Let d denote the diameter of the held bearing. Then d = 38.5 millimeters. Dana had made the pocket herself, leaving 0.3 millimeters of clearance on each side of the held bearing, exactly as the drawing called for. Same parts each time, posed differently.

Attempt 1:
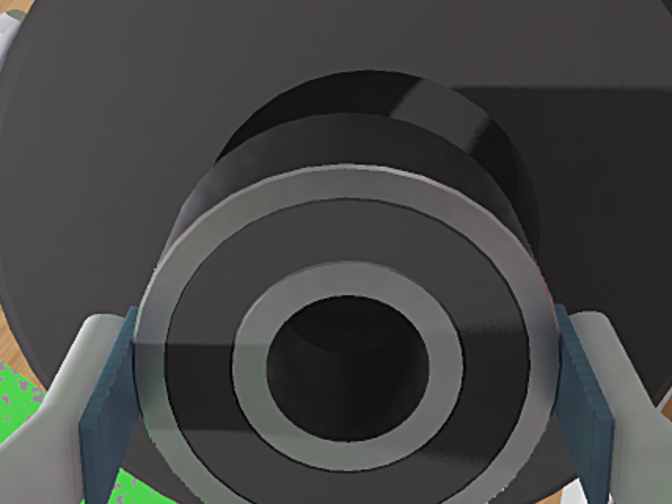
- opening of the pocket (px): (369, 238)
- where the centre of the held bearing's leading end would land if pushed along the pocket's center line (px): (347, 251)
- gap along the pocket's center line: 11.1 mm

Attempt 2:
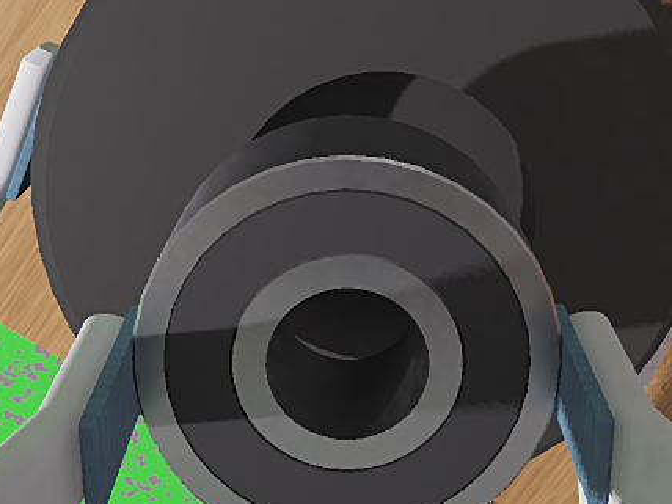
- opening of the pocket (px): (382, 221)
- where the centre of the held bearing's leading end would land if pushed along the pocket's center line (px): (348, 212)
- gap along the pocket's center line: 24.4 mm

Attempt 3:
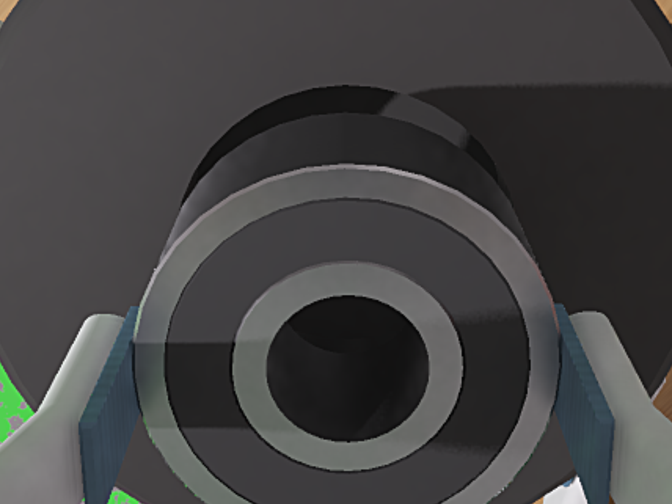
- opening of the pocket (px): (347, 252)
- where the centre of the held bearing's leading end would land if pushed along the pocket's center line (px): (347, 252)
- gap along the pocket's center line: 10.3 mm

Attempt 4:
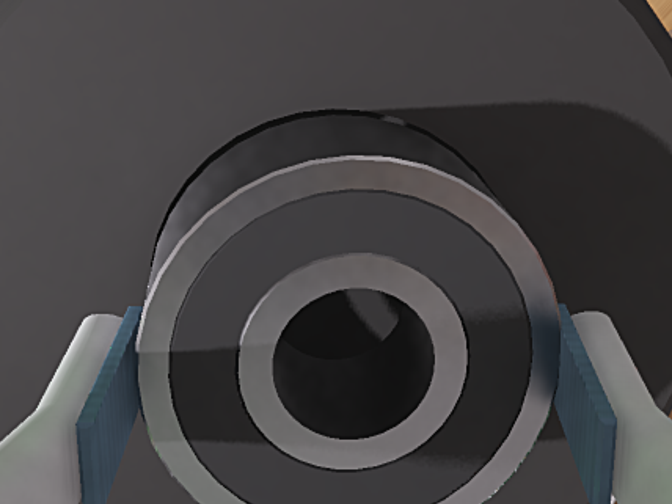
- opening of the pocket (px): (335, 287)
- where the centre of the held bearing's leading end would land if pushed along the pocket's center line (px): (335, 287)
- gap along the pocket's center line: 1.9 mm

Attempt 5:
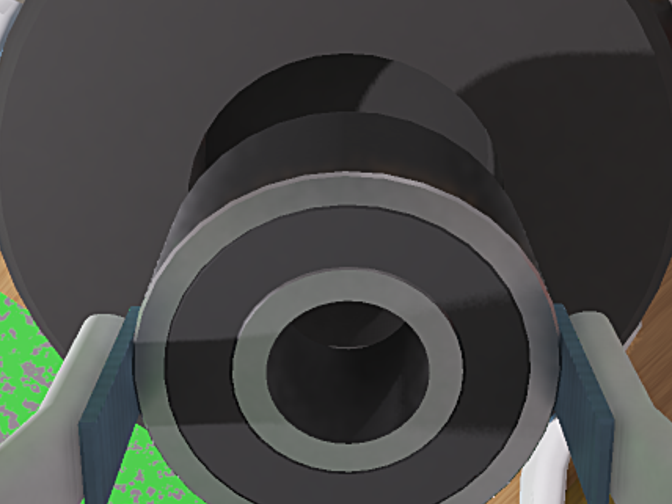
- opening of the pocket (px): (346, 207)
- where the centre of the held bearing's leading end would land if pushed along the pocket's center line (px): (347, 207)
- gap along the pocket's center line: 21.4 mm

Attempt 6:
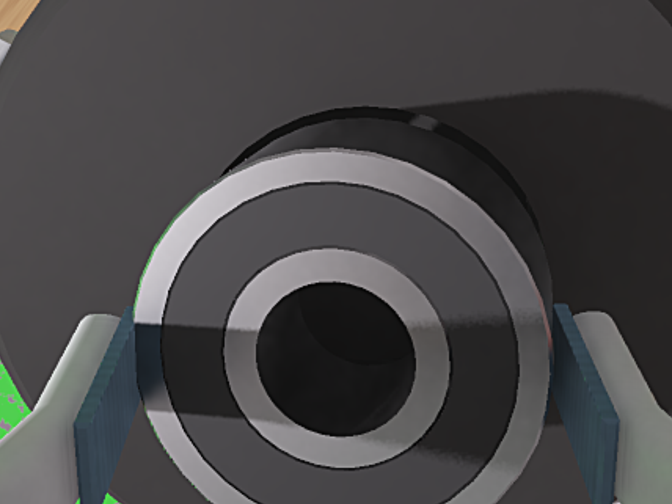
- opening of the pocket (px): (367, 278)
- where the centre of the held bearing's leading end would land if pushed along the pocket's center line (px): (368, 277)
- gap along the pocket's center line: 5.3 mm

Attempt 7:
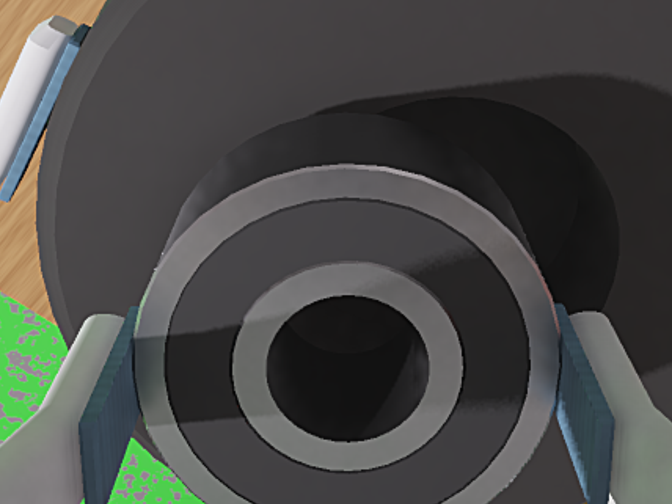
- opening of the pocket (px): (446, 261)
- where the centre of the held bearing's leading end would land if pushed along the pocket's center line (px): (344, 260)
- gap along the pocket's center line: 6.3 mm

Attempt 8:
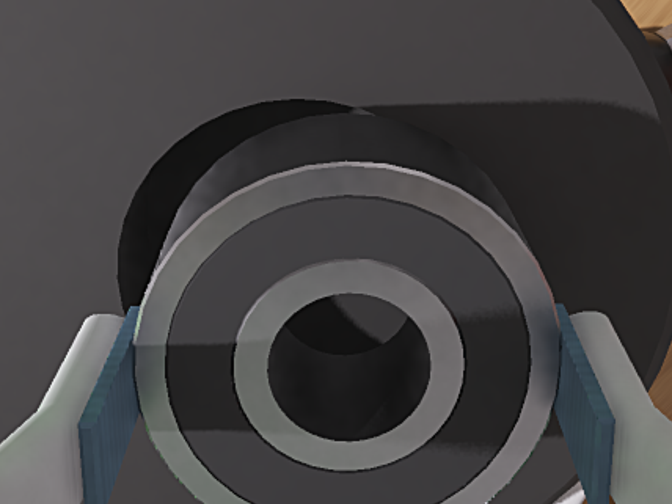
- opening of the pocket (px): (300, 275)
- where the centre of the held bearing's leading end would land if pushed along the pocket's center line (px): (344, 279)
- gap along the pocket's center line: 3.1 mm
